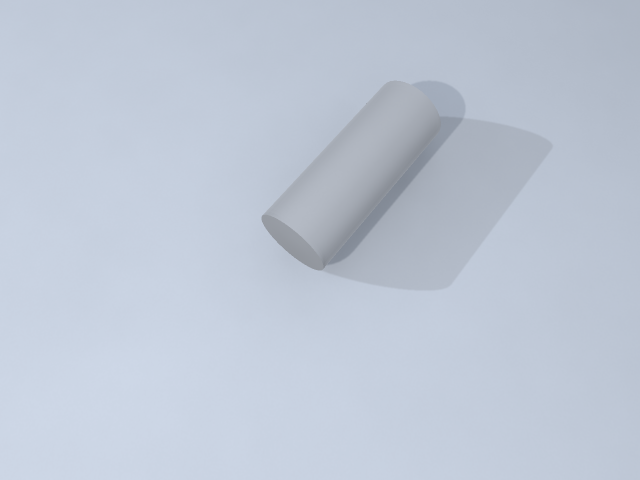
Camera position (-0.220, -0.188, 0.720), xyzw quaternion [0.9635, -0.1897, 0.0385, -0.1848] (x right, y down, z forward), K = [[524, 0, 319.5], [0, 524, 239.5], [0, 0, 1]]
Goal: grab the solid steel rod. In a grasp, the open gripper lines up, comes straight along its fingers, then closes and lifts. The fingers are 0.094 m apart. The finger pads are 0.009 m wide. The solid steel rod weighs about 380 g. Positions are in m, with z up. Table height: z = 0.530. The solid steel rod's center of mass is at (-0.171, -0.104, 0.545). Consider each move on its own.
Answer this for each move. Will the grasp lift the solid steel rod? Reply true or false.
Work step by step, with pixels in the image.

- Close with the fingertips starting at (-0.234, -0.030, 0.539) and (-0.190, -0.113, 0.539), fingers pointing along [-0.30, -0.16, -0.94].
Open fingertips: (144, 86) and (316, 216)
Their height above the table: 0.009 m
Way in: a finger hits the solid steel rod at (340, 171).
Answer: false

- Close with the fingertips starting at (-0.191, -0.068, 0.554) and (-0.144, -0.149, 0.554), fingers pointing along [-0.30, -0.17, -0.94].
Open fingertips: (268, 102) and (480, 243)
Their height above the table: 0.024 m
Way in: clear.
The fingers overlap it by 0.007 m from their tips.
They meet a corner or a slope.
That's too steep for friction to hold.
Answer: false

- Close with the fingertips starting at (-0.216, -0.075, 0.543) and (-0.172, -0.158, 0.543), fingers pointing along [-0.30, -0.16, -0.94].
Open fingertips: (215, 154) and (412, 304)
Their height above the table: 0.013 m
Way in: clear.
The fingers overlap it by 0.019 m from their tips.
Width at the pads: 0.028 m
Once gripped, the pads press on it head-on.
Weight: about 380 g
Center of mass: (354, 173)
The pads can hold that.
Answer: true

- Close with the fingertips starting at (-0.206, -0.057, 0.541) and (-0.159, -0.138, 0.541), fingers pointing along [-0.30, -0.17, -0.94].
Open fingertips: (228, 112) and (420, 244)
Their height above the table: 0.011 m
Way in: clear.
The fingers overlap it by 0.021 m from their tips.
Width at the pads: 0.028 m
Once gripped, the pads press on it head-on.
Weight: about 380 g
Center of mass: (354, 173)
The pads can hold that.
Answer: true

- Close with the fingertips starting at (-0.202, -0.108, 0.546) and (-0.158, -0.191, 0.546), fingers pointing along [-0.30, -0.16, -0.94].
Open fingertips: (279, 211) and (498, 379)
Their height above the table: 0.016 m
Way in: a finger hits the solid steel rod at (291, 187).
Answer: false

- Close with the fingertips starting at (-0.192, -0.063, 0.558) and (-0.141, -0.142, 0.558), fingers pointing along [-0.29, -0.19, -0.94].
Open fingertips: (261, 86) and (482, 217)
Their height above the table: 0.028 m
Way in: clear.
The fingers overlap it by 0.003 m from their tips.
They meet a corner or a slope.
That's too steep for friction to hold.
Answer: false

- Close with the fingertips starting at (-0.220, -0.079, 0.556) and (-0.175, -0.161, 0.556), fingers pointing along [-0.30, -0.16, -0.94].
Open fingertips: (203, 145) and (415, 306)
Their height above the table: 0.026 m
Way in: clear.
The fingers overlap it by 0.004 m from their tips.
They meet a corner or a slope.
That's too steep for friction to hold.
Answer: false

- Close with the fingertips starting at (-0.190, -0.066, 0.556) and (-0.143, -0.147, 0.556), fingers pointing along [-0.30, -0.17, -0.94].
Open fingertips: (269, 94) and (482, 235)
Their height above the table: 0.026 m
Way in: clear.
The fingers overlap it by 0.005 m from their tips.
They meet a corner or a slope.
That's too steep for friction to hold.
Answer: false
